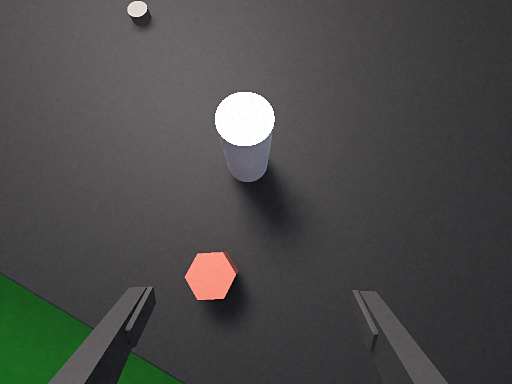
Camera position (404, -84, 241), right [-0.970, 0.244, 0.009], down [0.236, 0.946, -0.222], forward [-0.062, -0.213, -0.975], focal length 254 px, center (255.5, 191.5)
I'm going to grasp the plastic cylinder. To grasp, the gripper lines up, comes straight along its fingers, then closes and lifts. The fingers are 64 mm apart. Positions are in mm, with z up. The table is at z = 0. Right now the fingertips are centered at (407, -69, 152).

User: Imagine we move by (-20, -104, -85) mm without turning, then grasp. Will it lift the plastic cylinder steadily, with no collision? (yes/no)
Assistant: yes

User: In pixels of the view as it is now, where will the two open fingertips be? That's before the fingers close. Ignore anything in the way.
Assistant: (202, 124) and (288, 126)

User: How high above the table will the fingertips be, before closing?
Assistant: 67 mm
